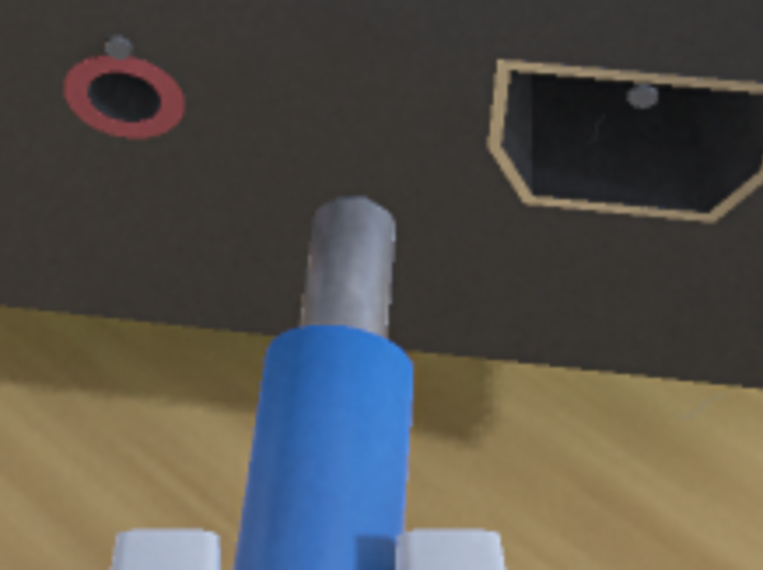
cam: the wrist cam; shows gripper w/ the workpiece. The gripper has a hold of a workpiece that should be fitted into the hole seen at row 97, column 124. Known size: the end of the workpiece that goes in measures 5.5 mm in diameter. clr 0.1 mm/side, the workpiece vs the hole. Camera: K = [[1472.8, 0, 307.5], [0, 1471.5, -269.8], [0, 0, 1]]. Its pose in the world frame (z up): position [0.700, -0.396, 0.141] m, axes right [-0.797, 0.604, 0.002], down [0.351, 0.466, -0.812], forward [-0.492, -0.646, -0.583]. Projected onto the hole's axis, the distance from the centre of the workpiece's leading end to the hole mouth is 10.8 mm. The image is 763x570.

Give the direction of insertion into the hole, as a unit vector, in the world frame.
[-0.69, -0.72, 0.00]
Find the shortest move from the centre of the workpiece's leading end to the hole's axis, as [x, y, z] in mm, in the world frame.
[13.3, -12.8, -3.6]
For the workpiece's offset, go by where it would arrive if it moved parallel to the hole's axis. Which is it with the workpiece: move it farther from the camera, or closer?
Move it farther from the camera, 6.3 mm.
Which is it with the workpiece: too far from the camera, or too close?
Too close to the camera, 6.3 mm.
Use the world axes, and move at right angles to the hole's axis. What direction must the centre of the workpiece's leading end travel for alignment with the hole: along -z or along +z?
-z
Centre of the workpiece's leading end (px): [355, 213]
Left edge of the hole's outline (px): [87, 89]
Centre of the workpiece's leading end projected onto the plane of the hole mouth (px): [369, 88]
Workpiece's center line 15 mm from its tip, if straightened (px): [332, 427]
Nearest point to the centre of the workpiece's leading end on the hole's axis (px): [90, 218]
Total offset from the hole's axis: 18.8 mm
